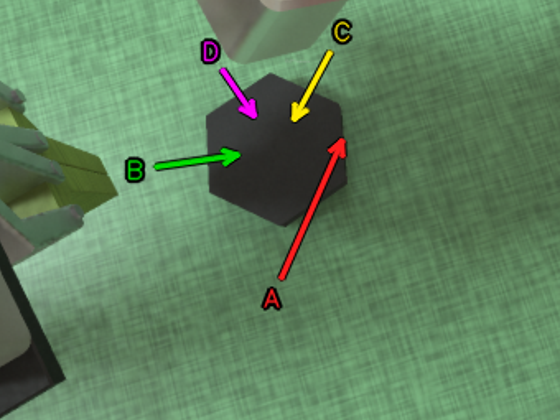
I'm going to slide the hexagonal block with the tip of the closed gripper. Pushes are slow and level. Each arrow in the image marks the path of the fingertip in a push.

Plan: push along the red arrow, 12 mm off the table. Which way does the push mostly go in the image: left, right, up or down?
up

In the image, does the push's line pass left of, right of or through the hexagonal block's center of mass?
Right of it

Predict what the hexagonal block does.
It slides, and turns counterclockwise by about 45° (seen from above).
